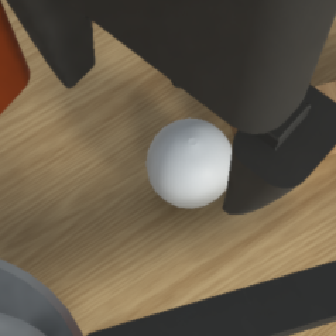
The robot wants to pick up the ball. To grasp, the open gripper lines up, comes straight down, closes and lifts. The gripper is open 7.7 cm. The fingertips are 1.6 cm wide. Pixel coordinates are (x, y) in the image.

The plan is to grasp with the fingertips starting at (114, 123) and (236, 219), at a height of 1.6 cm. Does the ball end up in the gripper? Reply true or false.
true
